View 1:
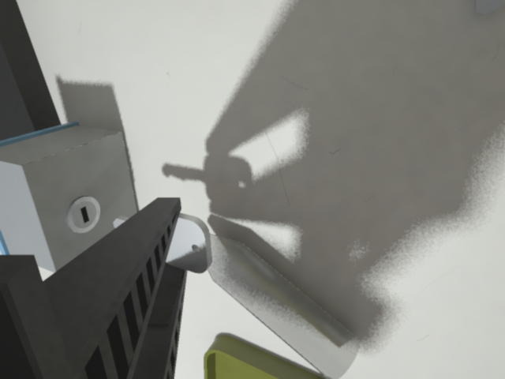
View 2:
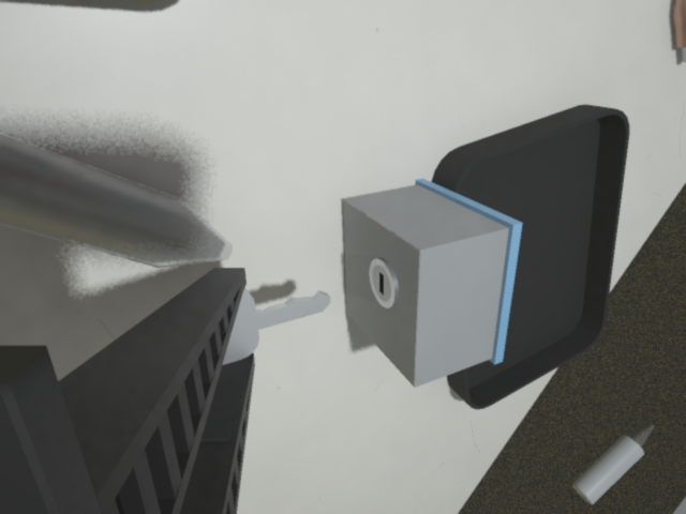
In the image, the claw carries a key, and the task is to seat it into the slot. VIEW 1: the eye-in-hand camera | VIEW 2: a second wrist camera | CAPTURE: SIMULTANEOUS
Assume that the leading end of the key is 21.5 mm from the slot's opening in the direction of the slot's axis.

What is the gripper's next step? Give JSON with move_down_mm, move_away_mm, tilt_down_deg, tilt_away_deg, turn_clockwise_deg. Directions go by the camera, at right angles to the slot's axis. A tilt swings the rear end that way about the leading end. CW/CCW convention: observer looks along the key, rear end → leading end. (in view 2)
{"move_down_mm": 0.0, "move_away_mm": 0.0, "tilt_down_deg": 0, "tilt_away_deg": 0, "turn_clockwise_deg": 0}
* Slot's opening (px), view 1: (84, 214)
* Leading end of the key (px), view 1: (115, 223)
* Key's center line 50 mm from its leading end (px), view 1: (201, 247)
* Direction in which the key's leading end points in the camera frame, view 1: [-0.90, -0.16, 0.41]
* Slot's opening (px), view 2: (381, 283)
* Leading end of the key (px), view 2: (328, 297)
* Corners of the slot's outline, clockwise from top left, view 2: (379, 271), (383, 275), (383, 295), (379, 291)
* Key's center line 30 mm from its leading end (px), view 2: (246, 320)
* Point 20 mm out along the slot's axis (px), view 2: (332, 296)
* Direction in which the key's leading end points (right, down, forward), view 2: [0.90, -0.21, 0.39]
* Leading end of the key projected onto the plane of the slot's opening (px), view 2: (381, 283)
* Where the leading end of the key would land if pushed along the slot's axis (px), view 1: (84, 214)
